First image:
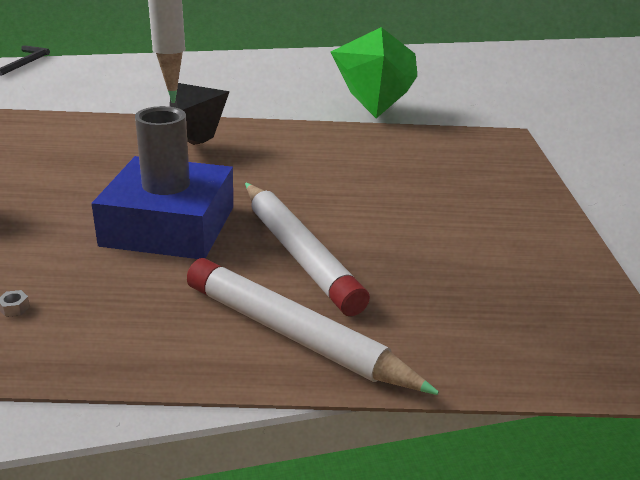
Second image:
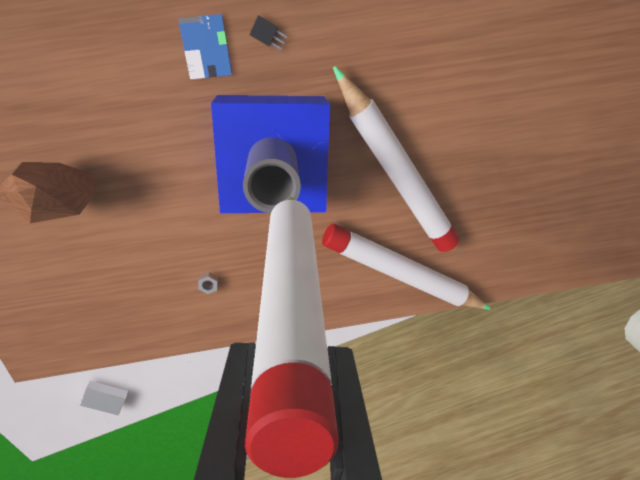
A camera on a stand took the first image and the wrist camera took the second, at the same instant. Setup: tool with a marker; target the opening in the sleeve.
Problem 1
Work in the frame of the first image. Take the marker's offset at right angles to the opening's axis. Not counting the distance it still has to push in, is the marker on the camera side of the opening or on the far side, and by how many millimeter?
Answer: On the camera side, 5.3 mm.
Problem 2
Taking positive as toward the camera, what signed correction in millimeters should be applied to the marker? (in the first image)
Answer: -5.3 mm
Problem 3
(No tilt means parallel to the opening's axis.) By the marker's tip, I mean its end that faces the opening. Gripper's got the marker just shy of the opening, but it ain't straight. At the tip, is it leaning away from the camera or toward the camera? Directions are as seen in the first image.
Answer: Toward
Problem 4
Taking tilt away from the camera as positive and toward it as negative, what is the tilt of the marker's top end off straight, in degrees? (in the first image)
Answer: +3°
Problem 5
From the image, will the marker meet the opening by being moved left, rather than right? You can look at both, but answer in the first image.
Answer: Yes
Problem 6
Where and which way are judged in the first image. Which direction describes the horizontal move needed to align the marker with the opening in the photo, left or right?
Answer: Left
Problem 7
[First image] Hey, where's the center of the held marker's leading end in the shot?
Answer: (173, 102)
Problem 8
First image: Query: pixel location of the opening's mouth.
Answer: (160, 115)
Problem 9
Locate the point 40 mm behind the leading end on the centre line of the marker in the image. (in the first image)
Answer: (167, 28)
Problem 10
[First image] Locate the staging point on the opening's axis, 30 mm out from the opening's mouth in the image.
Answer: (156, 62)
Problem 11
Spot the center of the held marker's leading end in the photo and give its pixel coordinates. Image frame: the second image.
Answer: (290, 197)
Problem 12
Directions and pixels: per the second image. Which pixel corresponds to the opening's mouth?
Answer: (271, 186)
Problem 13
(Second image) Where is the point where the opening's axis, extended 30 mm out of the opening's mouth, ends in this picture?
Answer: (271, 210)
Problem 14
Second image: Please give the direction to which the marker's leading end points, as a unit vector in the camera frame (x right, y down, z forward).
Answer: [-0.06, -0.40, 0.91]
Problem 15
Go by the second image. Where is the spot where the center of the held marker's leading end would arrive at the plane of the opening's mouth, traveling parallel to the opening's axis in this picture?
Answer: (290, 190)
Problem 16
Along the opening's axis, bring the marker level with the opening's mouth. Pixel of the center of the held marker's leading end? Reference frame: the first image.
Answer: (174, 118)
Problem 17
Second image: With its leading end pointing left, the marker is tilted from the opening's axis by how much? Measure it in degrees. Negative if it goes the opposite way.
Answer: -2
